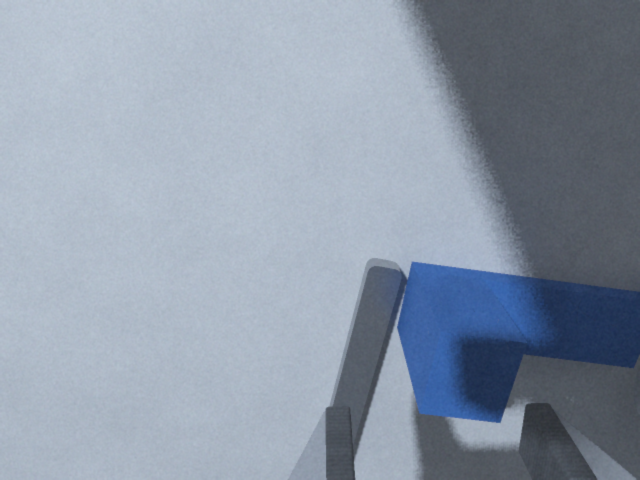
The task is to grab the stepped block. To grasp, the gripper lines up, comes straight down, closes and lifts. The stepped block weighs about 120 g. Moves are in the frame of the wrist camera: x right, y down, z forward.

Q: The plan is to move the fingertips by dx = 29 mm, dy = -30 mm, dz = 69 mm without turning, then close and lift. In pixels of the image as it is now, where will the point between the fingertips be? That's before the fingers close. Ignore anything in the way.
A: (464, 306)

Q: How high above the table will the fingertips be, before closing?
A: 31 mm

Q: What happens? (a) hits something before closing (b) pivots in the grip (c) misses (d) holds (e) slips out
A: d

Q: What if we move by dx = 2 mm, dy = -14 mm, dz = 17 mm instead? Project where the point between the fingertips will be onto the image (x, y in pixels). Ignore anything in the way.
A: (429, 371)

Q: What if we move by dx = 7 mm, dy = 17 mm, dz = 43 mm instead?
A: (429, 431)
